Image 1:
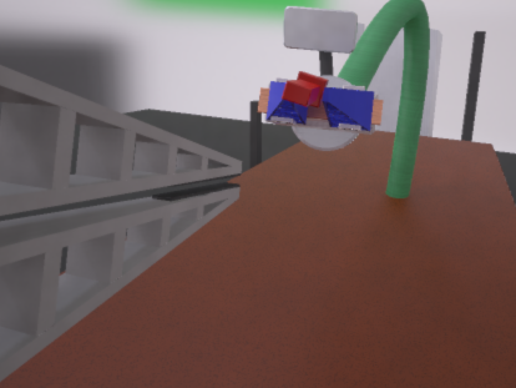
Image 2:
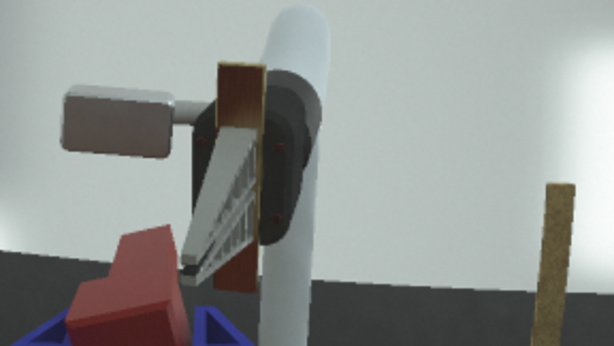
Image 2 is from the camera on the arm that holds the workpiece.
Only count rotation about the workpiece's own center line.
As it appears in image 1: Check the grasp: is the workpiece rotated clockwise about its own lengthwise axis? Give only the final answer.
Yes
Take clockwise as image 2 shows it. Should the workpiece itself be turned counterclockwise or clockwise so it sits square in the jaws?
Clockwise
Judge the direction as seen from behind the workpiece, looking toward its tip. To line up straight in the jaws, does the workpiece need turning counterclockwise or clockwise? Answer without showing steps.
Clockwise
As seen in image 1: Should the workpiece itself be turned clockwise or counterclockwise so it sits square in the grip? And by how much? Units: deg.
Counterclockwise, 12°
